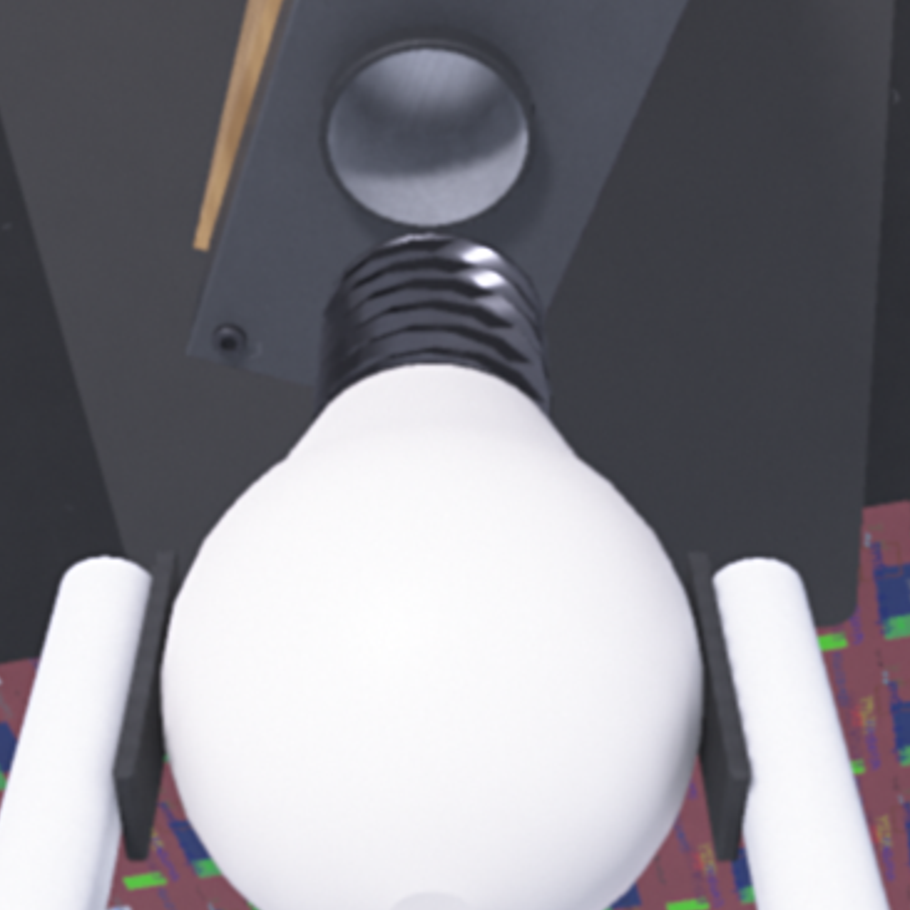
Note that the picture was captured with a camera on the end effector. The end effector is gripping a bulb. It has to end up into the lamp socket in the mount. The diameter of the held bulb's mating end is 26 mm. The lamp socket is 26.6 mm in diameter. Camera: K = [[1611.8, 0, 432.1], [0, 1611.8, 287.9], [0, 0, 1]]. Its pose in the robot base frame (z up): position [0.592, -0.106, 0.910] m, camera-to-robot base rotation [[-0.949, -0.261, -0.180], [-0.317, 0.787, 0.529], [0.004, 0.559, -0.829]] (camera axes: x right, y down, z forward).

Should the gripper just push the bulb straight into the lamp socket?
No. Shift the bulb 1 mm left and 3 mm toward the camera. Then push it straight in.

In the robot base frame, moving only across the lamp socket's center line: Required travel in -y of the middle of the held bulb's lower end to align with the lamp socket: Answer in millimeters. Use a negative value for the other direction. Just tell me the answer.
3

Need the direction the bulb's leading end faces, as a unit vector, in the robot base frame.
[0.00, 0.00, -1.00]

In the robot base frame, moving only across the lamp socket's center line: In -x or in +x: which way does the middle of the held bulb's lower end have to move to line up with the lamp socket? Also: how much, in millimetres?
+x, 1 mm

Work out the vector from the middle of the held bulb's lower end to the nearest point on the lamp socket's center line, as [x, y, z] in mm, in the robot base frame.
[1.5, -2.7, 0.0]
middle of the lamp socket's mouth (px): (427, 140)
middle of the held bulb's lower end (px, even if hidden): (432, 320)
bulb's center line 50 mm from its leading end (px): (432, 640)
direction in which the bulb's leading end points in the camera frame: [0.00, -0.56, 0.83]
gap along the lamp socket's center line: 38 mm
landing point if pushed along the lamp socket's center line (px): (431, 159)
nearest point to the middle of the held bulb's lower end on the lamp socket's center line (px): (428, 299)
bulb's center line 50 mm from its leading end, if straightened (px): (434, 640)
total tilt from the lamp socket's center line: 0°
